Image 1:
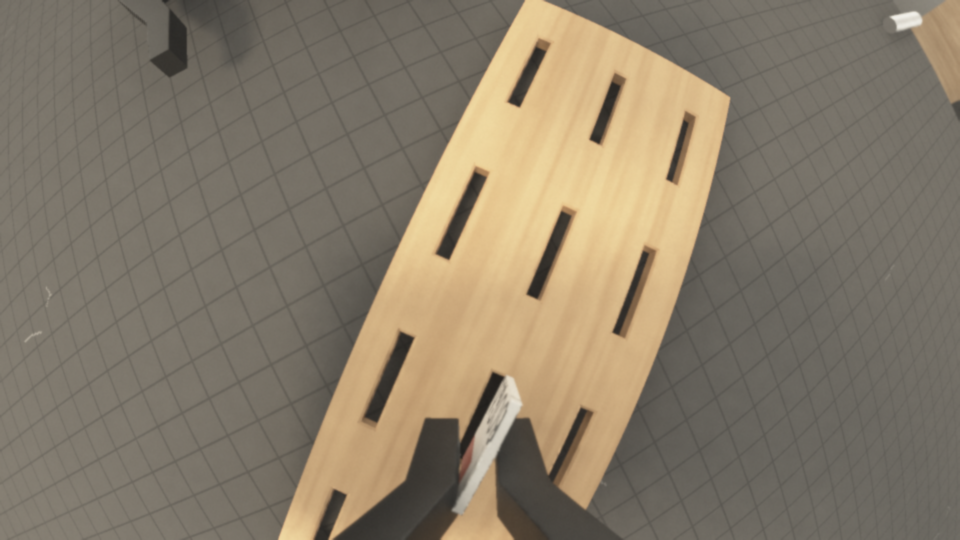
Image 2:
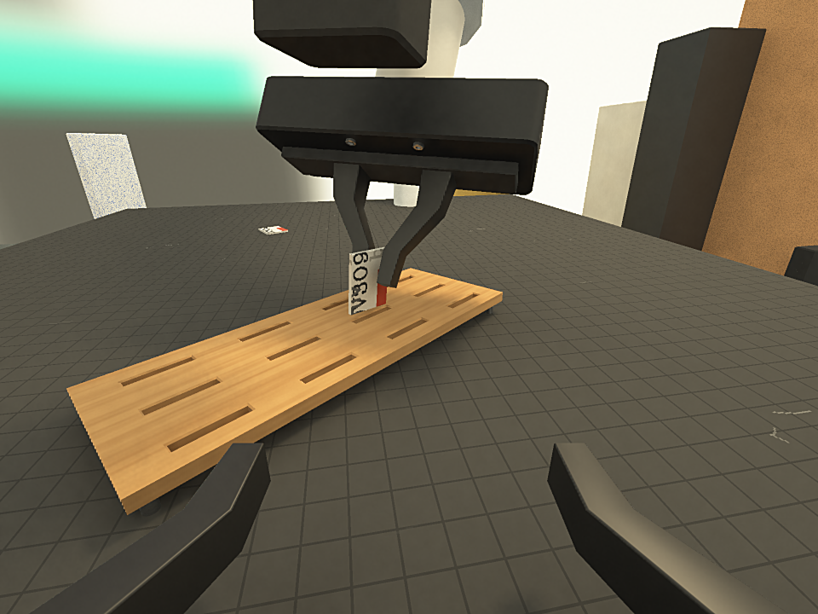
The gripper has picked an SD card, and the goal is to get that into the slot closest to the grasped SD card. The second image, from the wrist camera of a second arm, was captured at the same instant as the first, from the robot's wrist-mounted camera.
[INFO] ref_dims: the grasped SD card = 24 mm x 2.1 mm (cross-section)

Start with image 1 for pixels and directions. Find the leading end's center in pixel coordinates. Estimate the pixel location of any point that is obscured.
(488, 418)

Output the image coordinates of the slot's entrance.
(479, 420)

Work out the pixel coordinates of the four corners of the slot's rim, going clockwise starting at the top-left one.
(492, 371), (507, 378), (466, 467), (451, 461)

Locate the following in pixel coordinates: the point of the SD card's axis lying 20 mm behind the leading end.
(487, 441)

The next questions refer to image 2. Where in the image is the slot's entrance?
(372, 313)

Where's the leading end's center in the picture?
(367, 308)

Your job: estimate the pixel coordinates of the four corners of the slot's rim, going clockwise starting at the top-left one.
(351, 320), (387, 305), (392, 307), (356, 322)

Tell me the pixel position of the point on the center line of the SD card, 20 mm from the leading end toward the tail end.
(369, 273)

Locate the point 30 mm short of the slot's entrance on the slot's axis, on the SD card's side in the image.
(369, 259)

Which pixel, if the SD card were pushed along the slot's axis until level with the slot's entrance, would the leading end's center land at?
(368, 314)

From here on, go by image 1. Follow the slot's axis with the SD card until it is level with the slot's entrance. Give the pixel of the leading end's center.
(486, 415)

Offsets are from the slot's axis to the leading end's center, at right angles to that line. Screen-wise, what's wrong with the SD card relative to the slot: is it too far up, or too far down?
It's too far up on the screen.

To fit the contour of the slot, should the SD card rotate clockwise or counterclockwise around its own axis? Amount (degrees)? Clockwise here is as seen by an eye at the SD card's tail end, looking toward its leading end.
2° counterclockwise

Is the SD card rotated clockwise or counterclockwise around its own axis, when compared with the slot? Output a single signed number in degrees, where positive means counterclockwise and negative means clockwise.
-2

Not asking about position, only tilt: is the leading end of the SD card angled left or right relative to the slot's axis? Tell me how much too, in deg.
6° right

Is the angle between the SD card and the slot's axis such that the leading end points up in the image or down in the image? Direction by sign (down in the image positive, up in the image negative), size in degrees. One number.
0

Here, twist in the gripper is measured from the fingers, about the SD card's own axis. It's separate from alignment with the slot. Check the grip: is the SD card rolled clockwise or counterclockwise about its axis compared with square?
Clockwise

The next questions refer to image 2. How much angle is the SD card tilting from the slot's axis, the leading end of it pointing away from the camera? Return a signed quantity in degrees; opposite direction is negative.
2

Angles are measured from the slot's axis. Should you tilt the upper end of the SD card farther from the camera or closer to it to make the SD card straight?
farther
